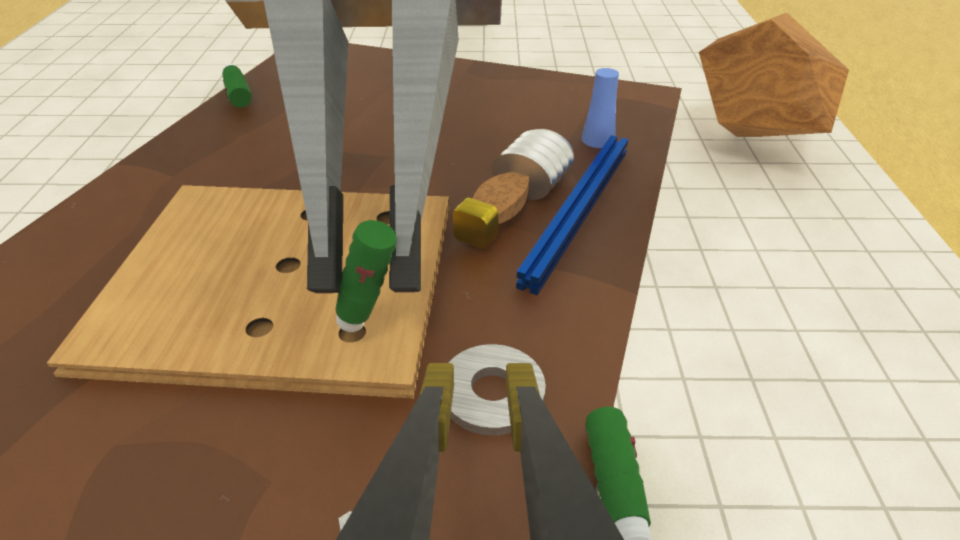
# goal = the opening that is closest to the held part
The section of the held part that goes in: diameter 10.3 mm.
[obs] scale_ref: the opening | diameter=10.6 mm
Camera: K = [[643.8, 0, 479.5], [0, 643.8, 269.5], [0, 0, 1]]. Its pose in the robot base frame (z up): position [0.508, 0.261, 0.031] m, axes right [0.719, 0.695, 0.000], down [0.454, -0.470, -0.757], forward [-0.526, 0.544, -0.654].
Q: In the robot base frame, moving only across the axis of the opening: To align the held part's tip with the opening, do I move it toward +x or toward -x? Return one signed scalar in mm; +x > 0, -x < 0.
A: -7.1
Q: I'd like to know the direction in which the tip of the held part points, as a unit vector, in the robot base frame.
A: [-0.27, -0.18, -0.94]
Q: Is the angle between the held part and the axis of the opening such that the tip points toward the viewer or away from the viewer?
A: Away
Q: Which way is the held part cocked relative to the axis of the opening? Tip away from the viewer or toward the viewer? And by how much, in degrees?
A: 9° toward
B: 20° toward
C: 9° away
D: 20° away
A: C
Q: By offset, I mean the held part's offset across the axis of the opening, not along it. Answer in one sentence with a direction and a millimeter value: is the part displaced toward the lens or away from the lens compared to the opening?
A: It is displaced 8.2 mm toward the lens.
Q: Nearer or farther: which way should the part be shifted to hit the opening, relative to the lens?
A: Farther
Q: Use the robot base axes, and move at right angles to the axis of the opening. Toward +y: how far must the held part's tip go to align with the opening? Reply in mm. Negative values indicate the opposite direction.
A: 4.2
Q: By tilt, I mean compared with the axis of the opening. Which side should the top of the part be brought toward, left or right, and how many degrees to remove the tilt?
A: Left, 17°
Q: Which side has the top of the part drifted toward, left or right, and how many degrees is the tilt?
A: Right, 17°
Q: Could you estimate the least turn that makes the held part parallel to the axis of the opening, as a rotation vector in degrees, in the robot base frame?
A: [11, -16, 0]
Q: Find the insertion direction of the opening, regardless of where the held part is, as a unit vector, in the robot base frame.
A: [0.00, 0.00, -1.00]
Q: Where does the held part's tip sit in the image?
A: (349, 321)
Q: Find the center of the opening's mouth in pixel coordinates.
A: (352, 332)
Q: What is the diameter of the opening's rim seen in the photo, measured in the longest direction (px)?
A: 28 px
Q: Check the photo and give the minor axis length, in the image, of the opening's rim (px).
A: 19 px
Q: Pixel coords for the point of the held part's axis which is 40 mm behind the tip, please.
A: (373, 242)
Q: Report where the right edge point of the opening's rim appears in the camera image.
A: (365, 329)
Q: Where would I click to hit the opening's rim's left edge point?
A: (338, 335)
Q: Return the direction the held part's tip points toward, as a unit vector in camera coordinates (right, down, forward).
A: [-0.32, 0.68, 0.66]
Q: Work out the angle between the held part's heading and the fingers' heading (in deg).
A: 54°
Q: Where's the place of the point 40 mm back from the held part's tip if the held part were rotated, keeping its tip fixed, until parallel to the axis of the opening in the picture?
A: (333, 233)
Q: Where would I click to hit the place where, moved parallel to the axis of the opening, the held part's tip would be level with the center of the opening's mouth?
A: (354, 347)
